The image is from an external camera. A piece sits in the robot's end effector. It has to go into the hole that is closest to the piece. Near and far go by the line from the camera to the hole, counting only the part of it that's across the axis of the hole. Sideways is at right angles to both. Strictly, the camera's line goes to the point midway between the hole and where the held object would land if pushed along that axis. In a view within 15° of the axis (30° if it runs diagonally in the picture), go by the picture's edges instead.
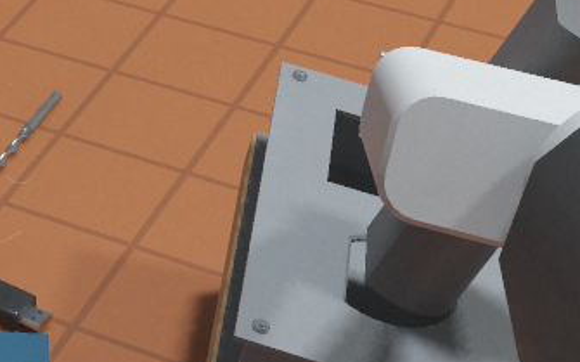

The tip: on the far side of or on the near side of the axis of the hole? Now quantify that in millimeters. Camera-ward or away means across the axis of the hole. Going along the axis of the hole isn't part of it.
0 mm
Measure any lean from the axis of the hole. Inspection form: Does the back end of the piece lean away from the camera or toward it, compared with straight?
The back end leans 7° away from the camera.
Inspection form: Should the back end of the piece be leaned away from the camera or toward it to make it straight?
The back end should be leaned 7° toward the camera.
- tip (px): (397, 271)
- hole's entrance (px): (388, 280)
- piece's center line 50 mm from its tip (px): (512, 118)
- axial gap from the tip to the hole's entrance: 4 mm
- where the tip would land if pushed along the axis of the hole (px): (392, 282)
